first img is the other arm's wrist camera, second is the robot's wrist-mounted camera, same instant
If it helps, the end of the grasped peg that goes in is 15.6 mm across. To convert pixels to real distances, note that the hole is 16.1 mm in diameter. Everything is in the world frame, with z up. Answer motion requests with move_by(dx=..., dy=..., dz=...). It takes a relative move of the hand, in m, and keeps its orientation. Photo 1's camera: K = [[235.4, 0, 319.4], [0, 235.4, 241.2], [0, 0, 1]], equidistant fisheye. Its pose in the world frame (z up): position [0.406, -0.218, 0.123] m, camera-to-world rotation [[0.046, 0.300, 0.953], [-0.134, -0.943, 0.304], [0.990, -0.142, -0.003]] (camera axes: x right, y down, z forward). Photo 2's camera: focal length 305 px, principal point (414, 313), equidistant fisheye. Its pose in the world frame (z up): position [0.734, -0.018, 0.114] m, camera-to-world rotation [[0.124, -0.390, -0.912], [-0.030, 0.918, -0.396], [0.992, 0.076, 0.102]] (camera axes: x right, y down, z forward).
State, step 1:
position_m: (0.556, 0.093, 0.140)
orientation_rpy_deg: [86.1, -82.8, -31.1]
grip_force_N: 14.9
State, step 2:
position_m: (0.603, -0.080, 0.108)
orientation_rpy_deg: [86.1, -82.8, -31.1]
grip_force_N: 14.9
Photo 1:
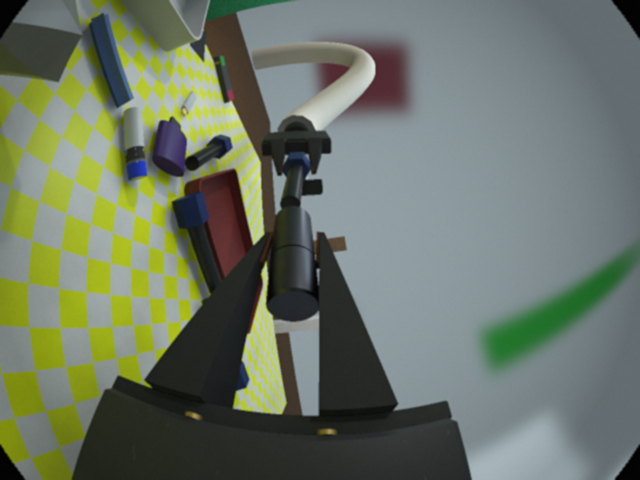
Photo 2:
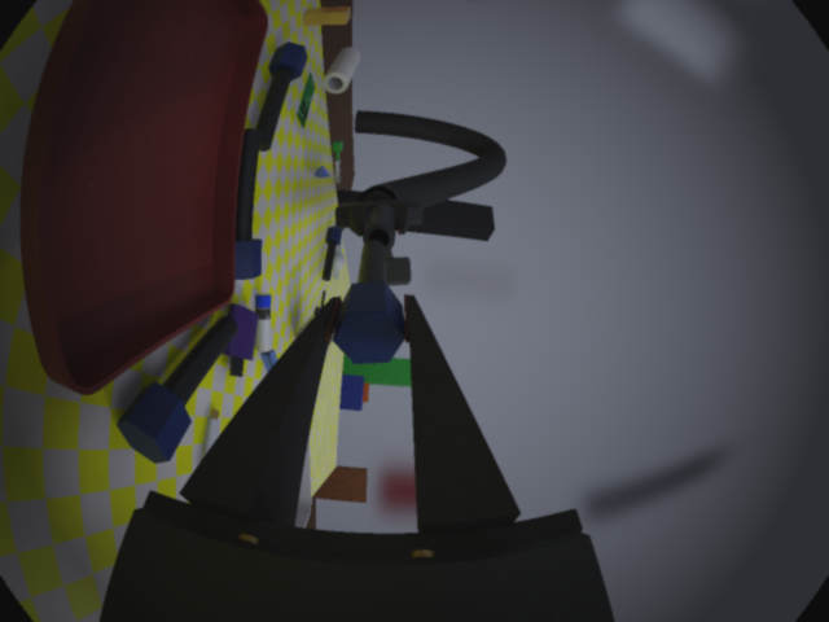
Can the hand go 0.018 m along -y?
move_by(dx=0.000, dy=-0.018, dz=0.000)
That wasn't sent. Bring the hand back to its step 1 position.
move_by(dx=-0.047, dy=0.173, dz=0.032)
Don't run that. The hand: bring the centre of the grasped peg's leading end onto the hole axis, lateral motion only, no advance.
move_by(dx=0.001, dy=0.000, dz=0.002)
